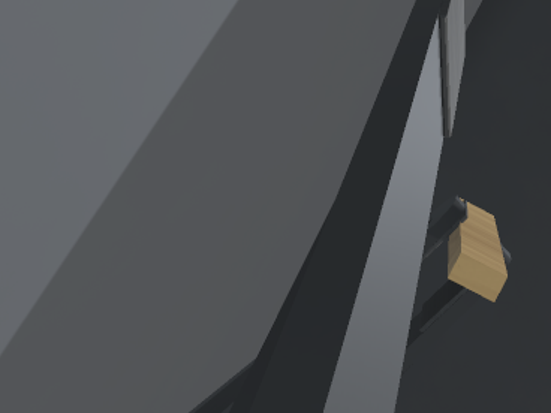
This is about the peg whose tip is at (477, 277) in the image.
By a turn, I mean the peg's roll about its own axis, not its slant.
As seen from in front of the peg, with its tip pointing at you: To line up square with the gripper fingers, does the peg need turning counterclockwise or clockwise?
Clockwise
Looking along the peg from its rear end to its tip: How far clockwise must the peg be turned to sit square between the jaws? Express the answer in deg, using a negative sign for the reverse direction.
-20
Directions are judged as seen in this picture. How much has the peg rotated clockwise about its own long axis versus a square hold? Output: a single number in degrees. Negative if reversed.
-20
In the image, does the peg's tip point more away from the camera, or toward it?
Toward
